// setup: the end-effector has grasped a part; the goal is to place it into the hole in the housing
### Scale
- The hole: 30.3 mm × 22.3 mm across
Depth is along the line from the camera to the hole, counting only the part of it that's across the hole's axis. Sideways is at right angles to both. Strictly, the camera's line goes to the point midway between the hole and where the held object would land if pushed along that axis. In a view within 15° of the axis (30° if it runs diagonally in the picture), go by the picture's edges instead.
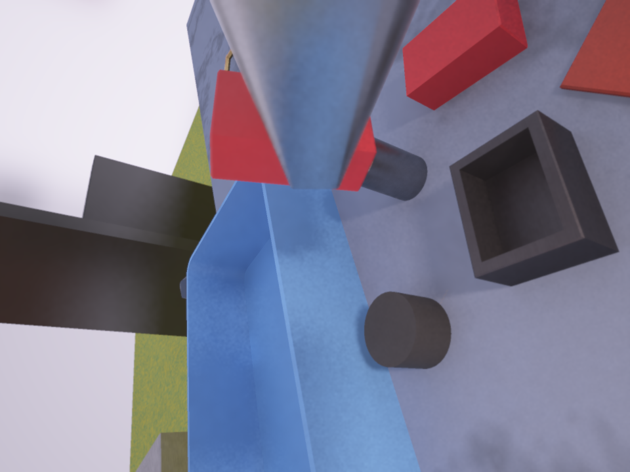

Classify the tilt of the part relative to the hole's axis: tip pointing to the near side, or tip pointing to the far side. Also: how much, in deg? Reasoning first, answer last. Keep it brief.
If it were straight, the part would be seen about 57° from end-on
It's seen about 74° from end-on
Its back end leans 74 - 57 = 17° to the far side, so its tip points to the near side
So: near side, 17°
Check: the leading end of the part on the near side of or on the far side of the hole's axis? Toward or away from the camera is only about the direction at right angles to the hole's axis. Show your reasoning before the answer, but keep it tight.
Tip at (363, 140), hole at (504, 195)
Gap along the axis ≈ 32.7 mm
Pushed straight in, it lands at (442, 173)
Its miss has a component of 64.6 px to the far side
Scale that way ≈ 2.68 px/mm
Offset = 64.6 / 2.68 = 24.1 mm
So: far side
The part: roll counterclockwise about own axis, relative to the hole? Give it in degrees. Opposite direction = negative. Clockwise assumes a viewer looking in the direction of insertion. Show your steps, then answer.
Across its tip, its midline runs from (355, 158) to (371, 121)
Matched to the hole, that would run from (355, 156) to (371, 123)
So it's rolled about 6° counterclockwise
So: 6
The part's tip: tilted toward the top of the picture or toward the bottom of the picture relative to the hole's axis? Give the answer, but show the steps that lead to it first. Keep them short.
Tip at (363, 140)
30 mm back along its center line: (253, 128)
If it were straight, that would be at (265, 100)
The difference has a component of 31.9 px toward the bottom of the picture
At about 4.11 px/mm, that's 31.9 / 4.11 = 7.8 mm
Its back end leans asin(7.8 / 30) = 15° that way, so its tip points toward the top of the picture
So: up
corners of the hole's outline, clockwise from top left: (459, 169), (528, 127), (563, 229), (481, 262)
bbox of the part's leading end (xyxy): [352, 92, 376, 188]
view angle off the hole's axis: 37°
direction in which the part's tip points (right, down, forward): [0.98, 0.06, 0.19]
